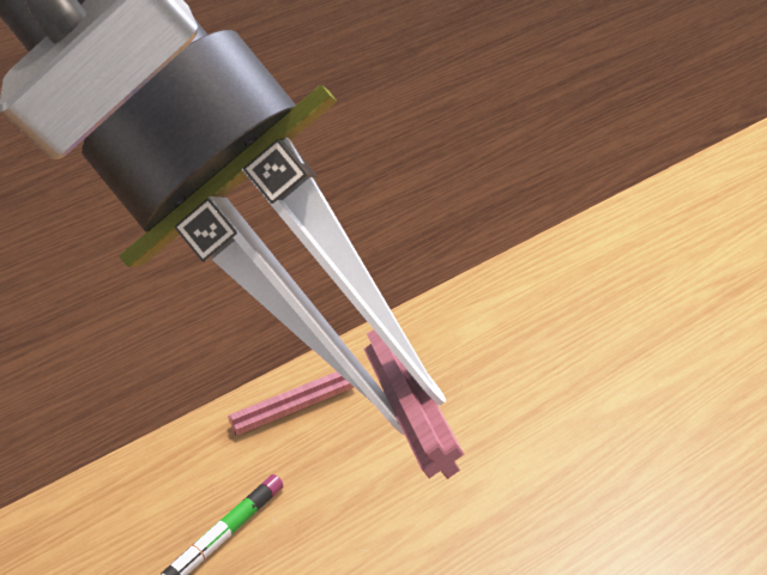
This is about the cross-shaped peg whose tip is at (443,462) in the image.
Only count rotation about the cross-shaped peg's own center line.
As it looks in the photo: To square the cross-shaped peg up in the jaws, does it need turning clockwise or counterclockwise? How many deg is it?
Counterclockwise, 5°

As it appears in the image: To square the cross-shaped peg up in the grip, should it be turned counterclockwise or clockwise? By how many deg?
Counterclockwise, 5°
